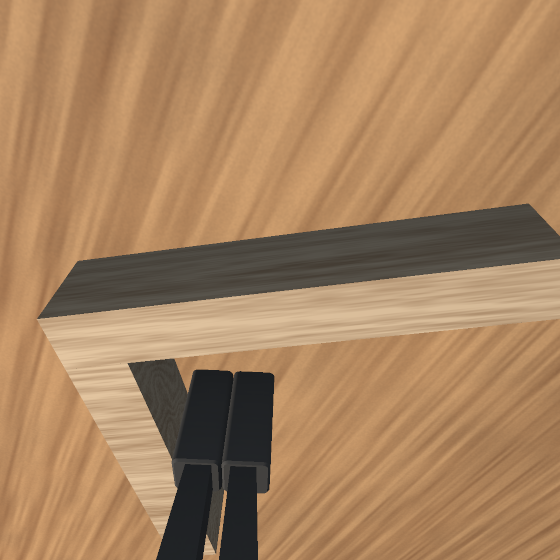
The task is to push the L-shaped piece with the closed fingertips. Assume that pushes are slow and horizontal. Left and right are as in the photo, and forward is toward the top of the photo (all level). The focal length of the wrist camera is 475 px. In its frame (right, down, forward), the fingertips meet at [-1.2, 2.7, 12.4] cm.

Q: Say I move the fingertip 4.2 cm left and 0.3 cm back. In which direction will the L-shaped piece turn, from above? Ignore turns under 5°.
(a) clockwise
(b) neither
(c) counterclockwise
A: b
